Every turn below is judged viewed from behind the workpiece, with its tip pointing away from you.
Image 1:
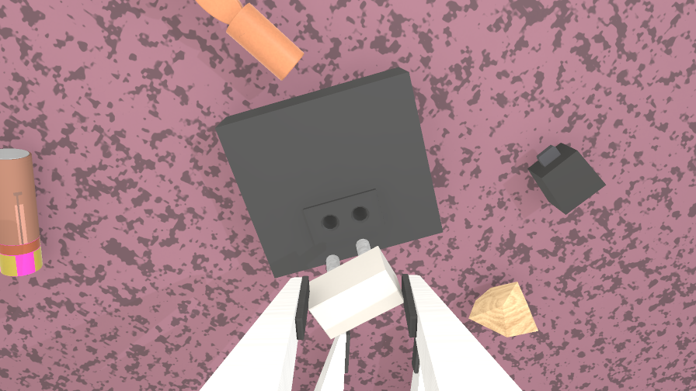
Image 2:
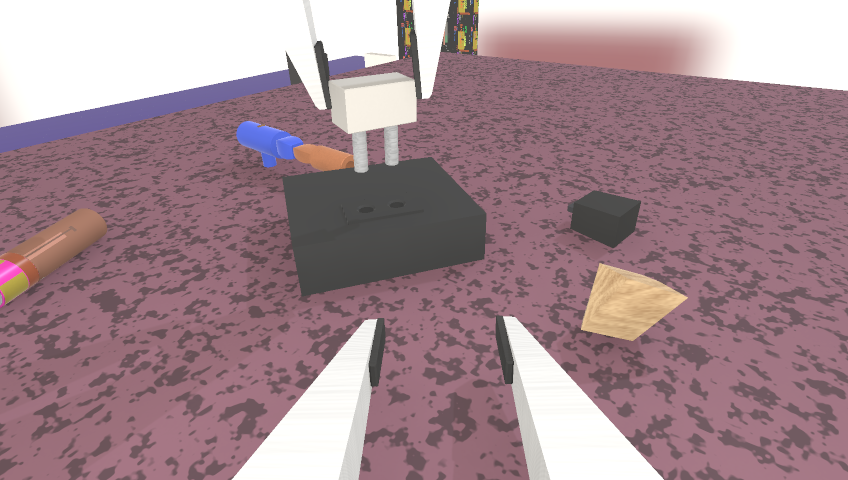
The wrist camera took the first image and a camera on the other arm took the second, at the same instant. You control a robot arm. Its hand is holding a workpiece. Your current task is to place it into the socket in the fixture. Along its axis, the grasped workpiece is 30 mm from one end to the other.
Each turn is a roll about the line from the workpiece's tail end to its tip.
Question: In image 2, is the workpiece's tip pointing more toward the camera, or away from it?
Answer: Away
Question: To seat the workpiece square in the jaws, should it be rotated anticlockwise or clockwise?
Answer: Clockwise
